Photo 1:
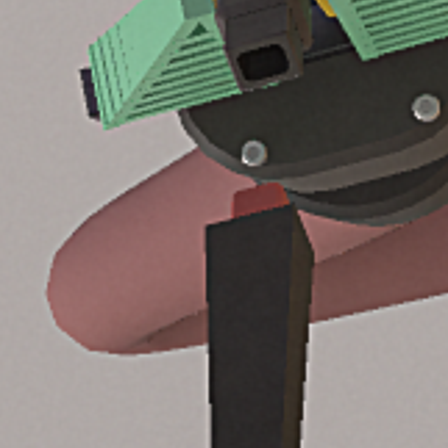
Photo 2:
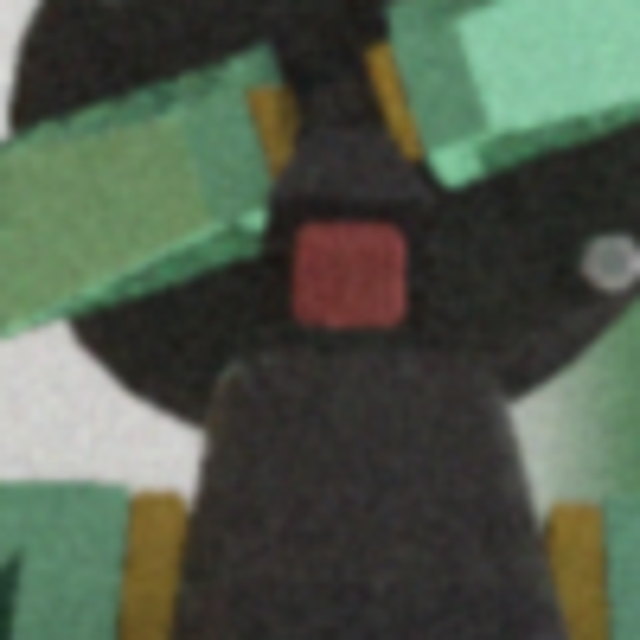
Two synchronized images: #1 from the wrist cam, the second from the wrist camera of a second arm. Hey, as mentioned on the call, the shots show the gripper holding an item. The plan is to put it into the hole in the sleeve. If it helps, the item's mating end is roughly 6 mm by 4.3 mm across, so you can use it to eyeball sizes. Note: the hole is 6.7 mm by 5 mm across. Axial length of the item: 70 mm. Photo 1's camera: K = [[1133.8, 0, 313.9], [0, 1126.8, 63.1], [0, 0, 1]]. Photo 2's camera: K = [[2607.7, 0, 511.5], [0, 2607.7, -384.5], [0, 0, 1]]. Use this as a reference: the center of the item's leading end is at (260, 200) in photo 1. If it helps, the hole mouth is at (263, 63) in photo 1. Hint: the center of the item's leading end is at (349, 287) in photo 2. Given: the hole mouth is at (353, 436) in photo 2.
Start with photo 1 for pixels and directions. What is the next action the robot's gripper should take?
It's lined up and straight, so guide it straight in.

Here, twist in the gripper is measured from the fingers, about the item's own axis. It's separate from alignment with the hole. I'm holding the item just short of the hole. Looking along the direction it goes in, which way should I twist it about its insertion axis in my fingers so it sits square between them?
Clockwise

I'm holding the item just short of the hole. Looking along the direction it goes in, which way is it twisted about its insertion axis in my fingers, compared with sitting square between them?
Counterclockwise
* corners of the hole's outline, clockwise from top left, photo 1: (234, 54), (281, 41), (292, 71), (246, 84)
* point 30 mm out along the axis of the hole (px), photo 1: (261, 201)
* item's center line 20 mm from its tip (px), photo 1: (258, 327)
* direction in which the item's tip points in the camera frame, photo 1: [-0.03, -0.53, 0.85]
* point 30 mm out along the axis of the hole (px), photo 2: (348, 288)
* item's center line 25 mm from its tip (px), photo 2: (347, 203)
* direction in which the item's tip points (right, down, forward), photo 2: [0.07, -0.04, -1.00]
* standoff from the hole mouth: 30 mm
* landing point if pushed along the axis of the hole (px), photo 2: (354, 434)
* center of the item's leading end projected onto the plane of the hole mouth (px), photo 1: (263, 62)

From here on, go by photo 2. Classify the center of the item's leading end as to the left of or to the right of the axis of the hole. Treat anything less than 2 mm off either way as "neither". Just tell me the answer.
neither
